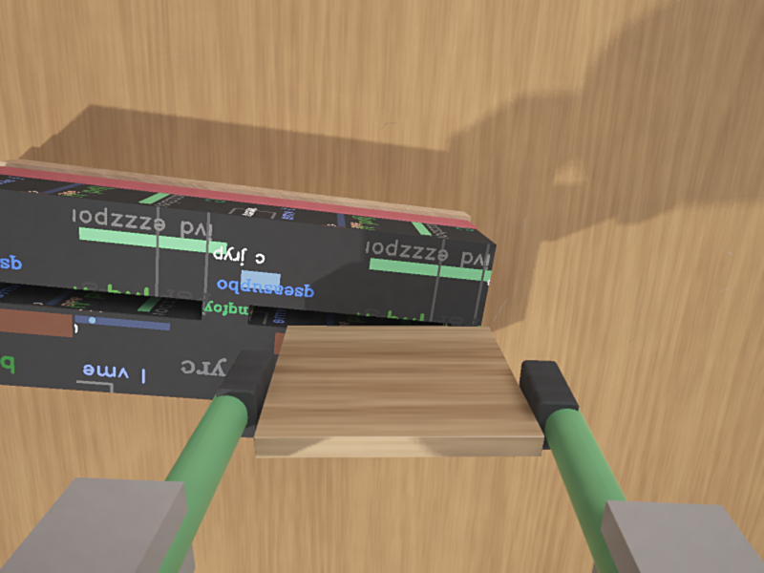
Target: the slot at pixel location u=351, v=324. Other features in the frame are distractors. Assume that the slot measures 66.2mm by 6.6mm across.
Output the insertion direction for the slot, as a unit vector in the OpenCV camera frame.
[-0.09, -0.29, 0.95]
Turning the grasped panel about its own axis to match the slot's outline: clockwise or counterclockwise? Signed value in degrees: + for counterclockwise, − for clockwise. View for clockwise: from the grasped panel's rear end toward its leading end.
-7
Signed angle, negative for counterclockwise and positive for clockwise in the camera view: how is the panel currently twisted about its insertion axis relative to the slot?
-7°
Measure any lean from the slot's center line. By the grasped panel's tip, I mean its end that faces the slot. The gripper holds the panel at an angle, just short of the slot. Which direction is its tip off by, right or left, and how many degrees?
Right, 4 degrees
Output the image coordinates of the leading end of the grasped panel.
[388, 333]
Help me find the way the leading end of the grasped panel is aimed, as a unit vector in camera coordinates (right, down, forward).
[-0.03, -0.35, 0.94]
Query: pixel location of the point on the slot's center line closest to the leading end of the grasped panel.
[351, 328]
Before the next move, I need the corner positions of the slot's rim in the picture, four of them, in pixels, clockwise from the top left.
[249, 305], [450, 323], [447, 342], [248, 324]
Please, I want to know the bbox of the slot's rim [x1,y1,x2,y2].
[248, 305, 450, 342]
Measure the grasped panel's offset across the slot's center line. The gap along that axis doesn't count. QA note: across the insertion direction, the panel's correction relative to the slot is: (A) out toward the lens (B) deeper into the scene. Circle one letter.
A
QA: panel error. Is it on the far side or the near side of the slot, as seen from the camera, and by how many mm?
Far side, 4 mm
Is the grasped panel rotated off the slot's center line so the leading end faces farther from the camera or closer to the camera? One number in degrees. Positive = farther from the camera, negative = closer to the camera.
-3
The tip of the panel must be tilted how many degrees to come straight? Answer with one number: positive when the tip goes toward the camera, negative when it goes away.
-3°
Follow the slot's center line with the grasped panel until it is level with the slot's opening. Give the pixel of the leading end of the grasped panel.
[387, 329]
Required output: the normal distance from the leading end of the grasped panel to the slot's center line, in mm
12
